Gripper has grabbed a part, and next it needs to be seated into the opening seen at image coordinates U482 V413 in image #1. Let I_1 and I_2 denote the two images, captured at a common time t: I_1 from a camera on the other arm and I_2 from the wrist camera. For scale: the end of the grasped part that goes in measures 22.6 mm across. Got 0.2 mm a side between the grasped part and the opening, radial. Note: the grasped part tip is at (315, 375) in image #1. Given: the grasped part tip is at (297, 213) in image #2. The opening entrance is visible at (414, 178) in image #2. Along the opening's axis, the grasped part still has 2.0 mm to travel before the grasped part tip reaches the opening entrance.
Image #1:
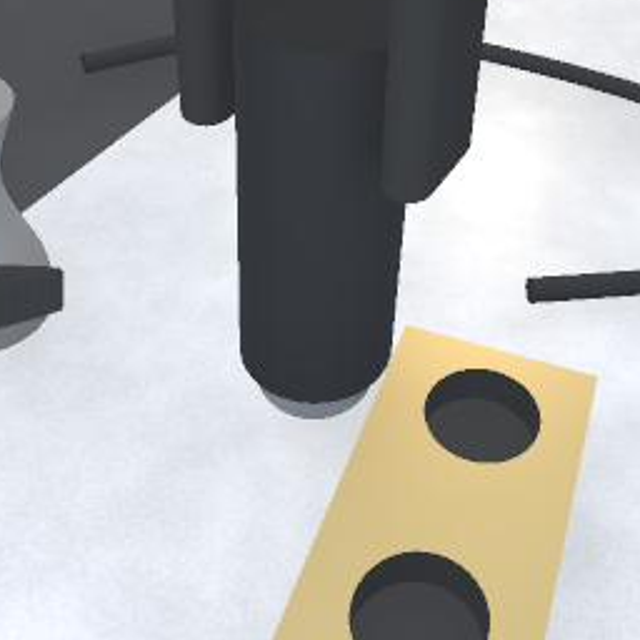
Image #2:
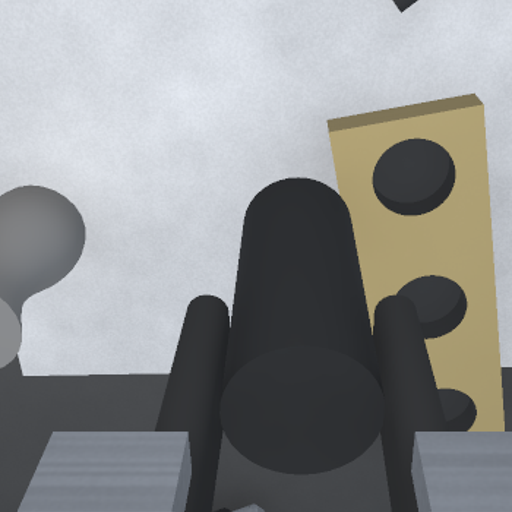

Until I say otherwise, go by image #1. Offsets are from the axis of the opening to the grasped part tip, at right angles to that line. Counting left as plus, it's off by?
33 mm

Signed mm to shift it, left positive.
-33 mm

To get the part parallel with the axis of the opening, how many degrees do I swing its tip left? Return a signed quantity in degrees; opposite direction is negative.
0

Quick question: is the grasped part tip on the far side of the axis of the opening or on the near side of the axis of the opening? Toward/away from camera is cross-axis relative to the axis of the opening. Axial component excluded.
far side

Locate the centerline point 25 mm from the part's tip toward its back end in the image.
(319, 282)

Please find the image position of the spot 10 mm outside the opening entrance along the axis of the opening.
(488, 379)

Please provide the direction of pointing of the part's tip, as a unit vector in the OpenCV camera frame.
[-0.10, 0.82, 0.56]

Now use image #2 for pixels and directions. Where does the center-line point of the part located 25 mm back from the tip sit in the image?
(298, 256)

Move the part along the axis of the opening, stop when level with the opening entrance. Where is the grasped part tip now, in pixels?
(297, 210)

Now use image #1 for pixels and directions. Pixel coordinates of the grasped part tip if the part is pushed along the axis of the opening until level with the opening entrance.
(315, 381)

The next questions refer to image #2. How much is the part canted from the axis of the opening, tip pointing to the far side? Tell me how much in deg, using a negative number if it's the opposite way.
0
